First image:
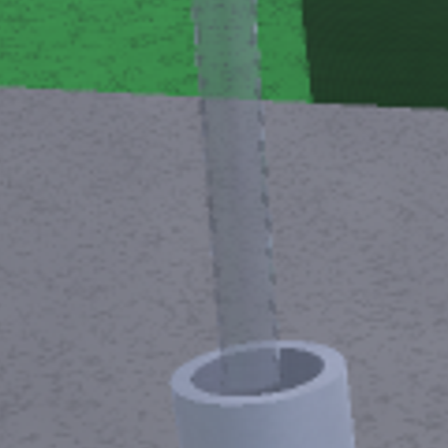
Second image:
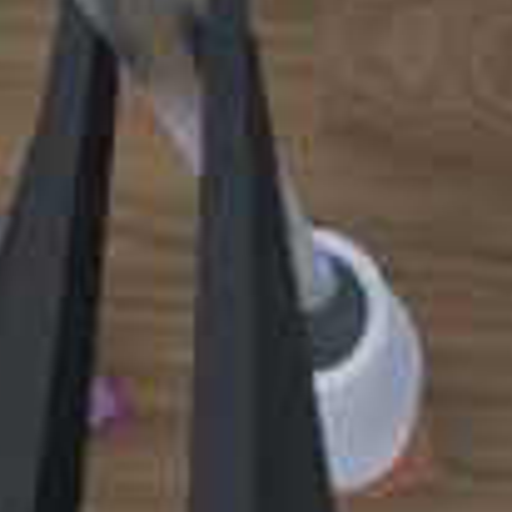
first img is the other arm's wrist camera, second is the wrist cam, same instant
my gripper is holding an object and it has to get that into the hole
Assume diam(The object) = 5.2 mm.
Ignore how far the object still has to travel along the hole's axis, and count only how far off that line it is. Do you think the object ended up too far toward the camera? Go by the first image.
Yes
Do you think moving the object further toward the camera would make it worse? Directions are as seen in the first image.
Yes
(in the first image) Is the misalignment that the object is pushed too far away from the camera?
No
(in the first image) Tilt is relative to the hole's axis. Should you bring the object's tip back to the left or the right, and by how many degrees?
The right, 3°
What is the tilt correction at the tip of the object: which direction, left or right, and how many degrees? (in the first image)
Right, 3°
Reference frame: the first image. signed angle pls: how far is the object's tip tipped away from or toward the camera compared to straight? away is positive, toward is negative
+2°
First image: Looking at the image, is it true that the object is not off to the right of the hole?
Yes
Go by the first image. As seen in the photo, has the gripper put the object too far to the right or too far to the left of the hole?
It has put it too far to the left.
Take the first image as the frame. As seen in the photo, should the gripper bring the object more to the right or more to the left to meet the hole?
It should bring it more to the right.
